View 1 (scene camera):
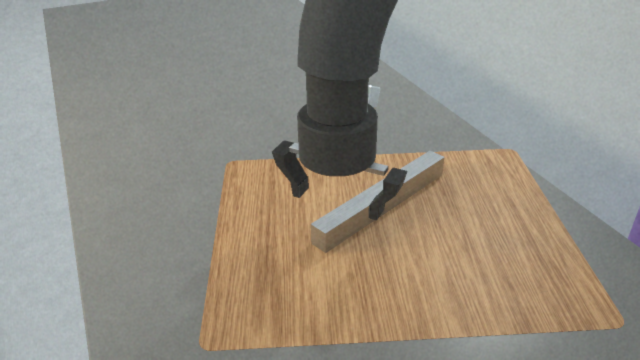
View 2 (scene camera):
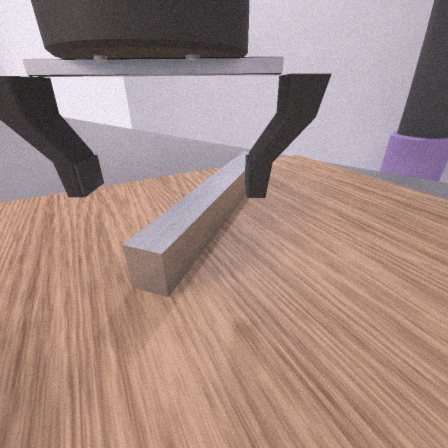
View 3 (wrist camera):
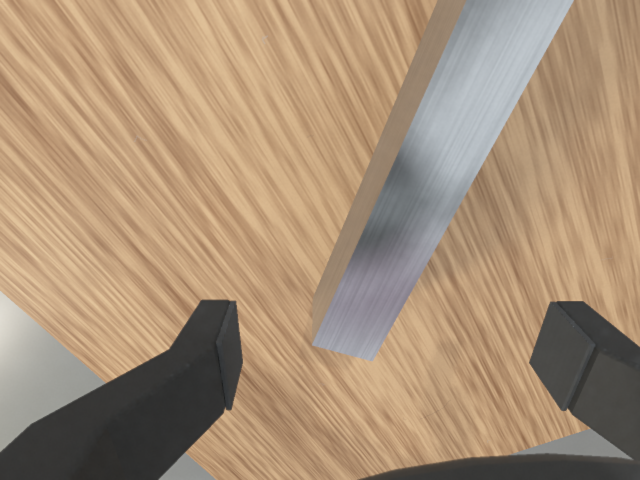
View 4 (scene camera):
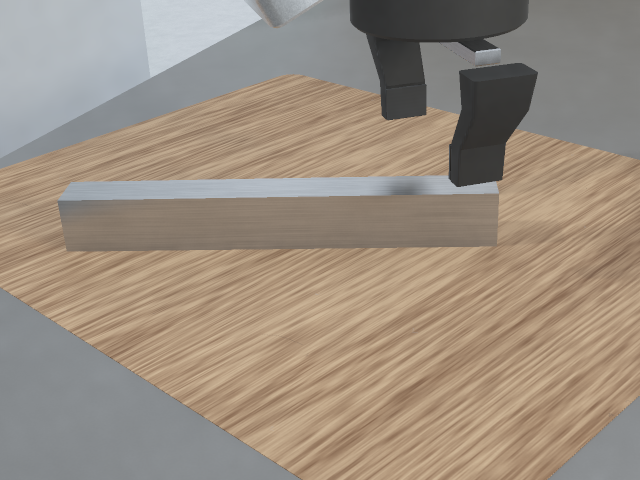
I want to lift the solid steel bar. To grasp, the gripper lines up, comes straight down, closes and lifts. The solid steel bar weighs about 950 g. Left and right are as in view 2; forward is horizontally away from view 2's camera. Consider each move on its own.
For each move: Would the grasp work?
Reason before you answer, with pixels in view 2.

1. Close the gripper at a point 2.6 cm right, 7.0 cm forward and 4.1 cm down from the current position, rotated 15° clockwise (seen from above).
Open fingertips: (179, 200) and (268, 210)
Their height above the table: 0.5 cm
Way in: clear.
The fingers overlap it by 2.2 cm from their tips.
Width at the pads: 2.3 cm
Once gripped, the pads press on it head-on.
Weight: about 950 g
Center of mass: (220, 196), 0.0 cm horizontally from the middle of where it's gripped
The pads can hold that.
Answer: Yes.

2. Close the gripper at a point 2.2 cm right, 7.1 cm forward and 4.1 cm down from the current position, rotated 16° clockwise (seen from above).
Open fingertips: (175, 198) and (262, 209)
Their height above the table: 0.6 cm
Way in: clear.
The fingers overlap it by 2.1 cm from their tips.
Width at the pads: 2.2 cm
Once gripped, the pads press on it head-on.
Weight: about 950 g
Center of mass: (220, 196), 0.0 cm horizontally from the middle of where it's gripped
The pads can hold that.
Answer: Yes.
